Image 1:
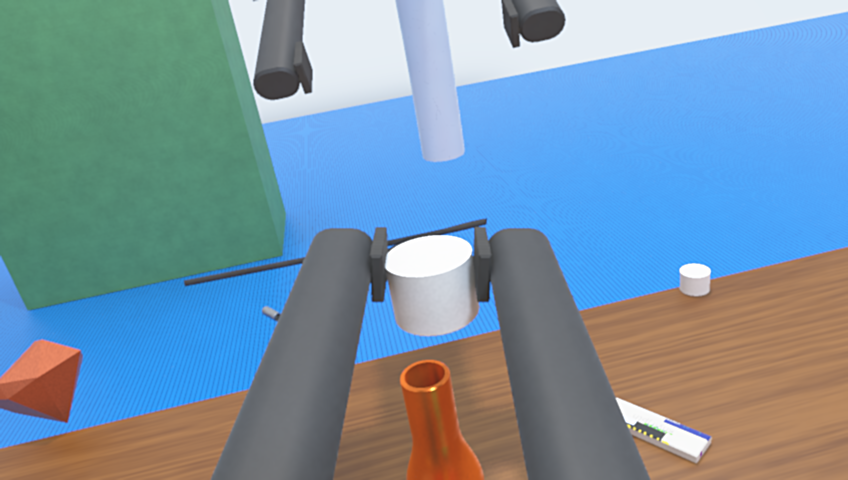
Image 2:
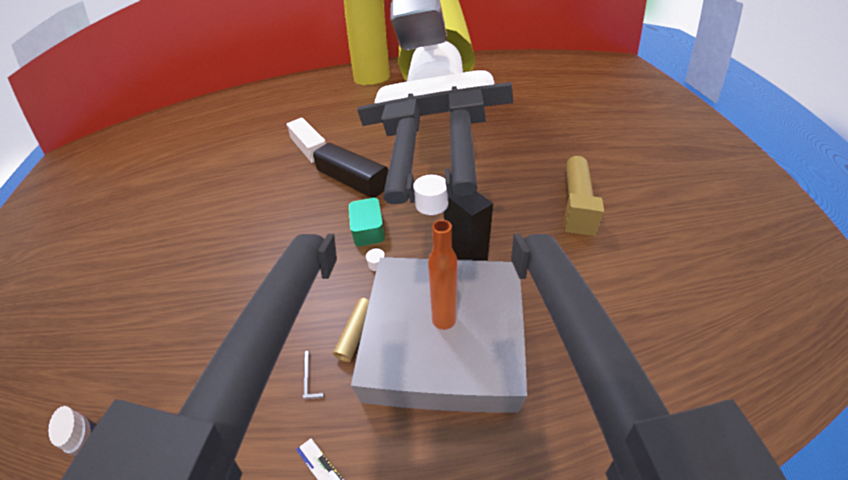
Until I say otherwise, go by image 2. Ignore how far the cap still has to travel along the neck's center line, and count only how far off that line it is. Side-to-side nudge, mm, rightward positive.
5.3 mm

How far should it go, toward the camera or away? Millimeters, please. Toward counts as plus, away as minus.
+1.0 mm

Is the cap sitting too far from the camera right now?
Yes
